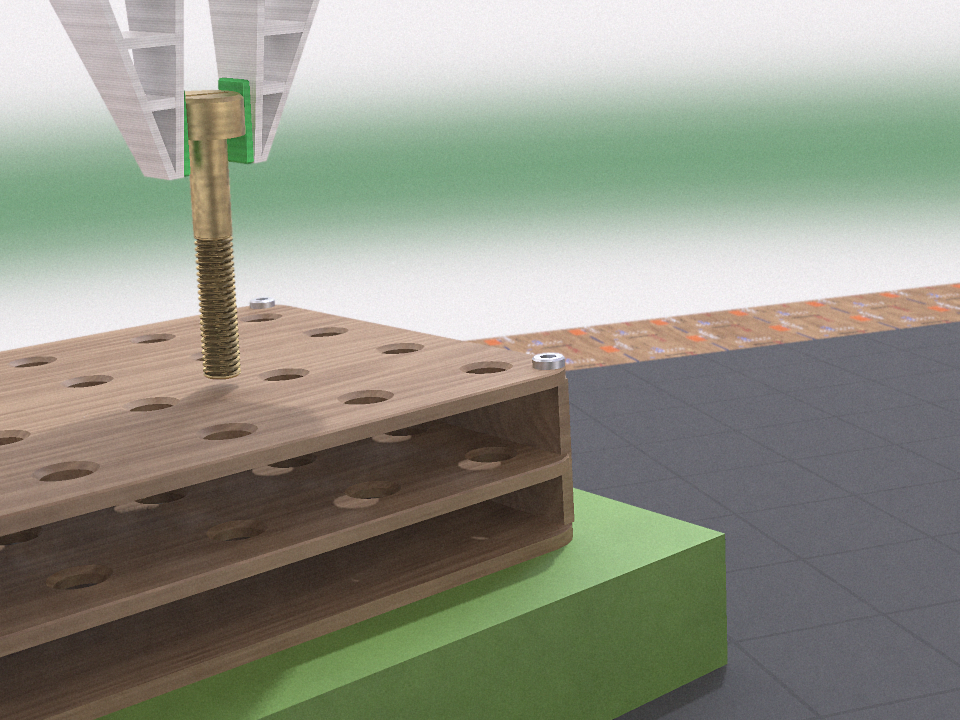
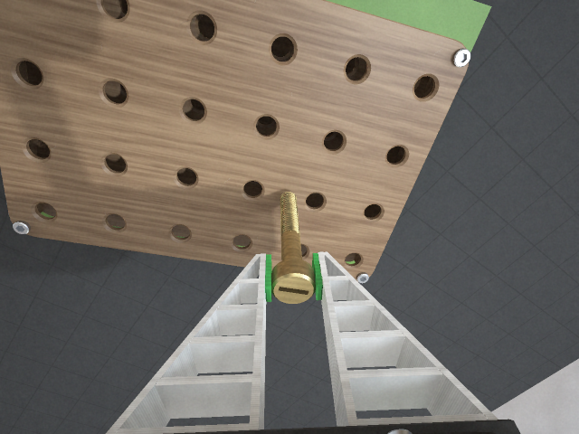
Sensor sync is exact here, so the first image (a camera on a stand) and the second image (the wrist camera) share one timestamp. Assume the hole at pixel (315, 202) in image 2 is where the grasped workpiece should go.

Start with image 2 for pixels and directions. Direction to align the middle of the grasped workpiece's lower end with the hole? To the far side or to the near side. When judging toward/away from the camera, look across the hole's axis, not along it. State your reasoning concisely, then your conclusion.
Image 2: tip at [288, 198], hole at [315, 202]
Image 1: tip at [222, 374], hole at [283, 374]
Let g be the gap along the axis, d the offset away from image 2's camera, and s the offset to the right in image 2
s ≈ -12.3 mm
In image 2 it looks -5.5 mm out along the axis: 0.49 g + 0.87 d + 0.07 s = -5.5
In image 1 it looks 1.3 mm out along the axis: 0.97 g - 0.12 d + 0.19 s = 1.3
Solving: g = 2.9 mm, d = -7.0 mm
Answer: far side
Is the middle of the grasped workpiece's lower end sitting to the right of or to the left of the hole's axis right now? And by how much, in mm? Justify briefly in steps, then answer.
Tip at [288, 198], hole at [315, 202]
Gap along the axis ≈ 2.8 mm
Pushed straight in, it lands at [287, 195]
Its miss has a component of 25.2 px left
Scale that way ≈ 2.06 px/mm
Offset = 25.2 / 2.06 = 12.2 mm
Answer: left, 12.2 mm
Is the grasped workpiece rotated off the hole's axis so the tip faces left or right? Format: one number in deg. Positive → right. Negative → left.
3
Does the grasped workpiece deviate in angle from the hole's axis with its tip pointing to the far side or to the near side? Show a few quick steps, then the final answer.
If it were straight, the grasped workpiece would be seen about 28° from end-on
It's seen about 33° from end-on
Its tail end leans 33 - 28 = 5° to the far side, so its tip points to the near side
Answer: near side
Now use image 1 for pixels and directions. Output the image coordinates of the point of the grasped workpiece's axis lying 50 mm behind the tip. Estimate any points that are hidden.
[206, 133]
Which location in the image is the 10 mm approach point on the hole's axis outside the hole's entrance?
[279, 328]
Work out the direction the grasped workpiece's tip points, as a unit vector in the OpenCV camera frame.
[0.00, 0.95, 0.31]
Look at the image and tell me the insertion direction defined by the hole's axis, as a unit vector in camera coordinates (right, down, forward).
[0.06, 0.97, 0.22]
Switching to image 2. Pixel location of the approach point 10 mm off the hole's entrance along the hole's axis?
[318, 212]
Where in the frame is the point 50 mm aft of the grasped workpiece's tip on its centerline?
[292, 274]
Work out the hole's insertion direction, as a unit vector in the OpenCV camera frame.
[-0.07, -0.51, 0.86]
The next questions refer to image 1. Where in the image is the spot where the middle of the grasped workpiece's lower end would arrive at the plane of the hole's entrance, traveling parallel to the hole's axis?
[223, 386]
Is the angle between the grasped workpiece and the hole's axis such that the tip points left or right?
left
